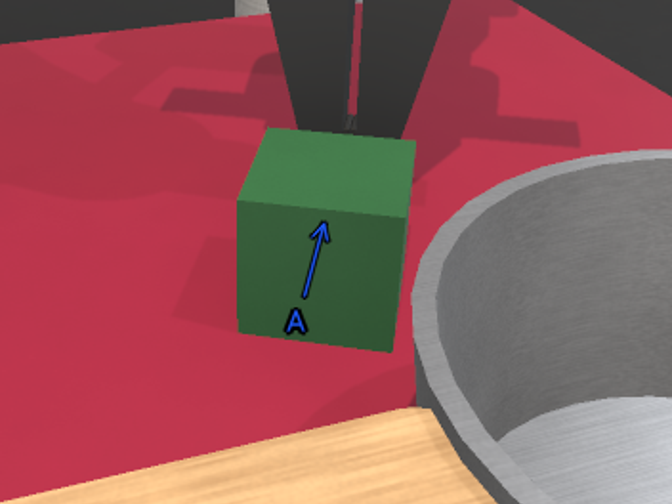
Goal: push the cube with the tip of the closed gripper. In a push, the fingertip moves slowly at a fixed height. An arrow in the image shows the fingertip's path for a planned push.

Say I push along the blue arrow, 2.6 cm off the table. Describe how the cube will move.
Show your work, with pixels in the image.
The push goes from [304, 296] to [323, 223].
In the image, it goes mostly up.
The center of mass is at [327, 236]. Projected to the push's height, it's at [329, 205].
The push's line passes through the center of mass.
Pushing up, through the center of mass, slides it with almost no turn.
Answer: It slides along with almost no turn.
